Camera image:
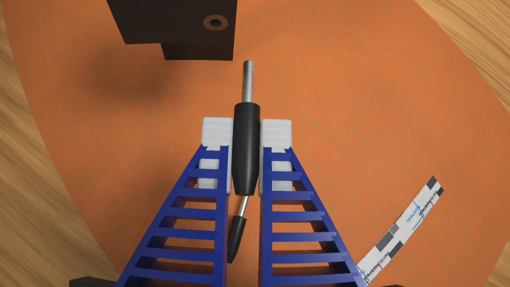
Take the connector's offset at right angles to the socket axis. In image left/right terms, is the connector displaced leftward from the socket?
No
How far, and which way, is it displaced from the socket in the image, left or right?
12.6 mm right
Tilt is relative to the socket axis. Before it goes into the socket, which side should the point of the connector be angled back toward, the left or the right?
It should be angled back toward the left.
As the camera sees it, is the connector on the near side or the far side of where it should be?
the far side
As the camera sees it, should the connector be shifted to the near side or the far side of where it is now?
the near side
